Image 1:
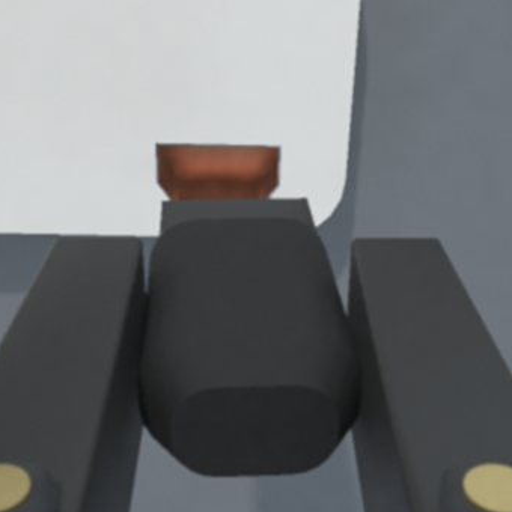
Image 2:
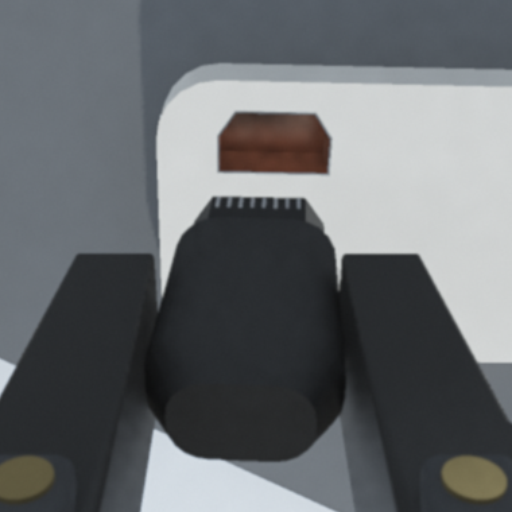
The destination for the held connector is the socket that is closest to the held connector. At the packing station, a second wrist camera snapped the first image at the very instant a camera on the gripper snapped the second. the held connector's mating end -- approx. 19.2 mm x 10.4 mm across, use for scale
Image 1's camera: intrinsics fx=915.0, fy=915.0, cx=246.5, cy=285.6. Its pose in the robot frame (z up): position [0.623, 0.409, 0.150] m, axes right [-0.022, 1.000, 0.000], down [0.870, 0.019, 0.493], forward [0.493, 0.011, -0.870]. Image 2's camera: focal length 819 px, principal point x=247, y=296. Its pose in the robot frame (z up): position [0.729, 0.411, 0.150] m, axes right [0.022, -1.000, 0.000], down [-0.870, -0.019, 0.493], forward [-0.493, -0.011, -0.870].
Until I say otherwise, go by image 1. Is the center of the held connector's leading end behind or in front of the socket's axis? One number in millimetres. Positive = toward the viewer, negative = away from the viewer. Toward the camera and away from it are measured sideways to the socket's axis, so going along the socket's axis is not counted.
3.6
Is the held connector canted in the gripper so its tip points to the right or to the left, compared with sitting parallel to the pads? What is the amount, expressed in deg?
3.1 degrees left
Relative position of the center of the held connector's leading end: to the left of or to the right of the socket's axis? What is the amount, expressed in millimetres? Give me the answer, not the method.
2.9 mm right
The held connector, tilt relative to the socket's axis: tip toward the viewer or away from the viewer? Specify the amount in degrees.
2.2 degrees away
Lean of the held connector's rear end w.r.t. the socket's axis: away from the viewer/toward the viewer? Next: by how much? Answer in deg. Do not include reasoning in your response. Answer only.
2.2 degrees toward
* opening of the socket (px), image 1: x=218, y=177
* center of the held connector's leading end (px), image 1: x=234, y=234
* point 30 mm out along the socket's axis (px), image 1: x=212, y=264
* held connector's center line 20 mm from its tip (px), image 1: x=242, y=305
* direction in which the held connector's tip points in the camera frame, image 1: [-0.05, -0.46, 0.89]
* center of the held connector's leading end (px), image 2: x=258, y=228
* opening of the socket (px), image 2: x=274, y=143
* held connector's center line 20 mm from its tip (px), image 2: x=252, y=299
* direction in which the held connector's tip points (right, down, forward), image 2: [0.05, -0.52, 0.85]
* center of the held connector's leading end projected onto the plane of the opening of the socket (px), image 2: x=257, y=162
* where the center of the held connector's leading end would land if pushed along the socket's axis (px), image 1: x=236, y=157
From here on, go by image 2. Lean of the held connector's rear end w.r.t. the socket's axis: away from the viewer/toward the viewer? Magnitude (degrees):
1.9 degrees away
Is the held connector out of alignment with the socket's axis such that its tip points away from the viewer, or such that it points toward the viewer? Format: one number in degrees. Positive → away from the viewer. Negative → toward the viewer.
-1.9
